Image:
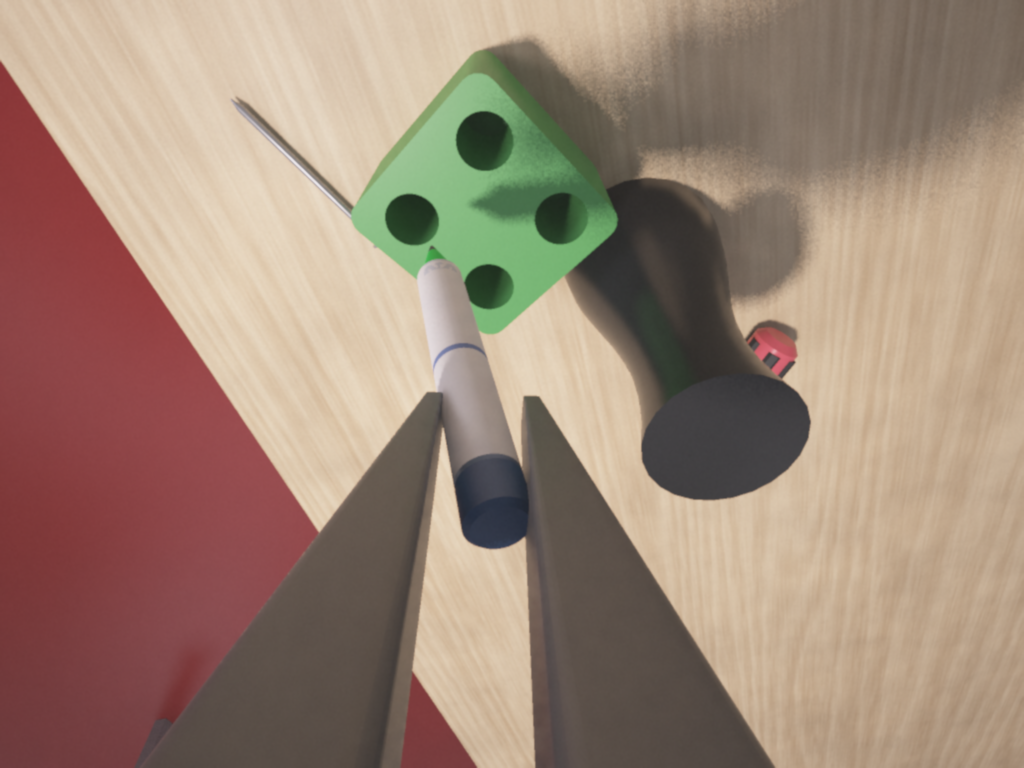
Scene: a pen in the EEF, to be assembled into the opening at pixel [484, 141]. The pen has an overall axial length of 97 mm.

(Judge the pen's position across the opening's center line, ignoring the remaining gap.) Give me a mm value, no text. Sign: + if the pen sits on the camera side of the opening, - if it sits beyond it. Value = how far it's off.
-22.3
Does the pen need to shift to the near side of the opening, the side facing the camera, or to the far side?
near
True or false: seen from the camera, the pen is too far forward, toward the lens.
False
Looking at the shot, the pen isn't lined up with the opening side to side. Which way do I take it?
Right
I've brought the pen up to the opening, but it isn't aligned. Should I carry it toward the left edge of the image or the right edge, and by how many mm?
The right edge, 9.3 mm
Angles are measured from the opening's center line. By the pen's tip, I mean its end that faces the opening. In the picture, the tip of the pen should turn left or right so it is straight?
right
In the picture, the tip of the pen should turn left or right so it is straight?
right
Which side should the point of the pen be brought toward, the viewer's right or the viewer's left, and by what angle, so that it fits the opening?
The viewer's right, 11°
